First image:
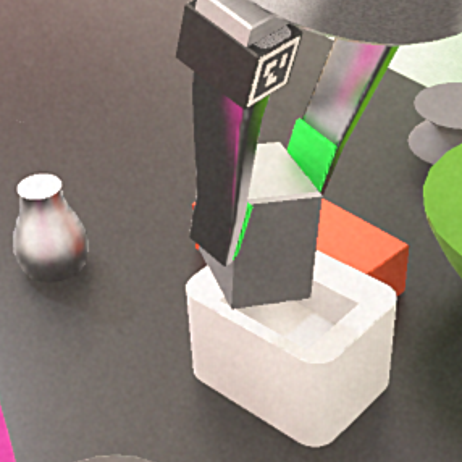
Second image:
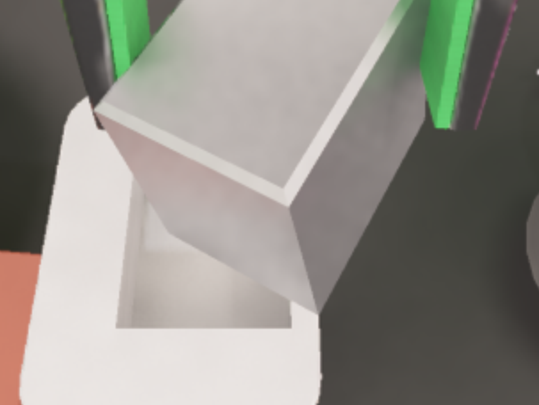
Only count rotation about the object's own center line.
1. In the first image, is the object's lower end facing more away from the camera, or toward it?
Away
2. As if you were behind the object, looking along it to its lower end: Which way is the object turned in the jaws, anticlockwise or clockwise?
Clockwise
